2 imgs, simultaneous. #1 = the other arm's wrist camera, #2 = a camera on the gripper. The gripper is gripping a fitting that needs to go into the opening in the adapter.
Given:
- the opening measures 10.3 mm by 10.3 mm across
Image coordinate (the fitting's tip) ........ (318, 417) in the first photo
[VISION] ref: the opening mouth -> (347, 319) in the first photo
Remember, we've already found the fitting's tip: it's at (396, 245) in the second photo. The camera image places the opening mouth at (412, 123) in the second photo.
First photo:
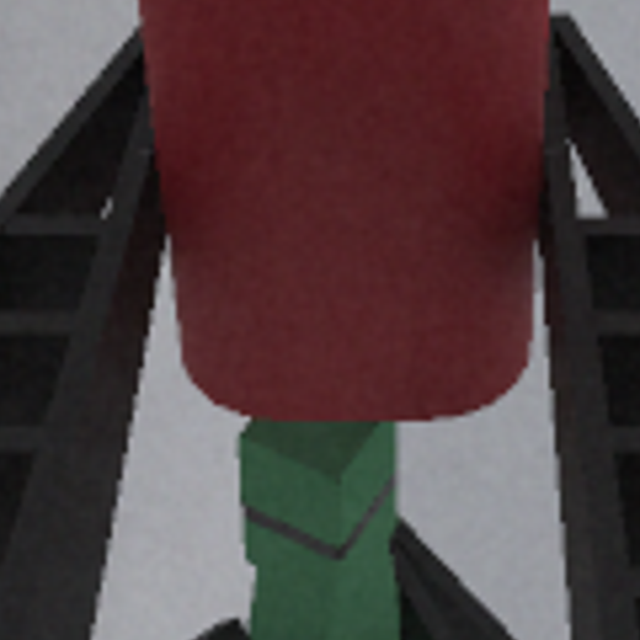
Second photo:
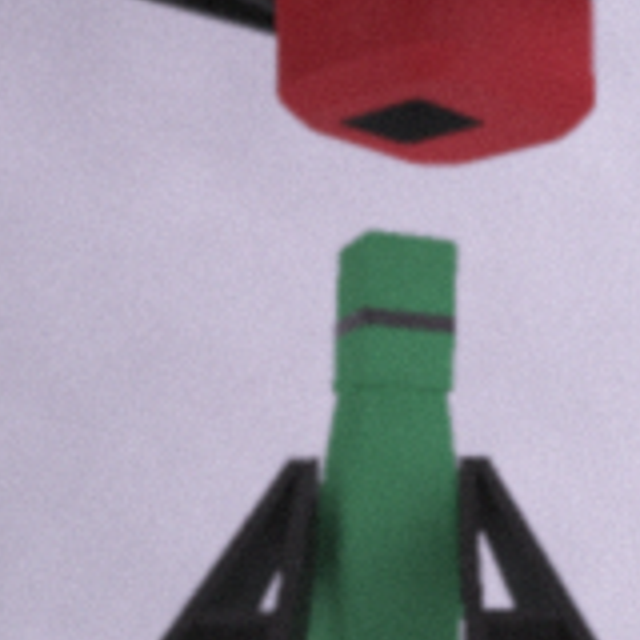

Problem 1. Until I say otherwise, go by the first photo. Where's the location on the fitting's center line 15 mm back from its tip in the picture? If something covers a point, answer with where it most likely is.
(321, 549)
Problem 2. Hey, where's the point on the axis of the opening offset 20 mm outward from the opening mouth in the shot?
(354, 498)
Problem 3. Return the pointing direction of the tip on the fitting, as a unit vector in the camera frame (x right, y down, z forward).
[0.02, -0.85, -0.53]
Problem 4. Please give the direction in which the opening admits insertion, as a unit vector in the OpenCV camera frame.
[0.00, -0.82, -0.57]
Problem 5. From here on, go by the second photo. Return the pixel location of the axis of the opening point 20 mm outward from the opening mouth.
(414, 335)
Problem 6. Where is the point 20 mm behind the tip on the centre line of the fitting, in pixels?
(389, 457)
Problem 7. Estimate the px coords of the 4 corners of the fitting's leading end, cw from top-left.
(339, 249), (368, 229), (456, 240), (422, 259)
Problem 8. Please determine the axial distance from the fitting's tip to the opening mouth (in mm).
11.1
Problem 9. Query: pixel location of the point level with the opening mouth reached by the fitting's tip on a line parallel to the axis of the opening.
(395, 129)
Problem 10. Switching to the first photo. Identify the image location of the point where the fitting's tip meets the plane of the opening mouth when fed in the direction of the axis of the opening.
(312, 314)
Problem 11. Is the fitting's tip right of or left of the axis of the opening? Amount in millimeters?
2.4 mm left
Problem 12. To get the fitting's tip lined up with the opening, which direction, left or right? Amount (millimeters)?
2.4 mm right
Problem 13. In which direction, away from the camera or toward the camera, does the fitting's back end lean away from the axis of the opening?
Toward
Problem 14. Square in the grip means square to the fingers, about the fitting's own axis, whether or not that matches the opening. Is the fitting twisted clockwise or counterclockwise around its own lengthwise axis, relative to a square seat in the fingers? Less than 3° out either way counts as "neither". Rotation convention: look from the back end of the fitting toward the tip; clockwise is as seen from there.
Clockwise
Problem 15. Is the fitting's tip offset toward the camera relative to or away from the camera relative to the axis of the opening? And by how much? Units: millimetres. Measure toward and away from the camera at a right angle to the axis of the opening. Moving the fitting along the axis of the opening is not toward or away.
0.7 mm away
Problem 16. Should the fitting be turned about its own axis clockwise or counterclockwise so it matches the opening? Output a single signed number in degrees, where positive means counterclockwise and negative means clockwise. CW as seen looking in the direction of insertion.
-28.4
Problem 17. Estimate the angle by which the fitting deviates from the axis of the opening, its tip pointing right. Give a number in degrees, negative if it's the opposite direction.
1.1
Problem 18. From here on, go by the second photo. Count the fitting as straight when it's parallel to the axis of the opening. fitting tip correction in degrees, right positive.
-2.4
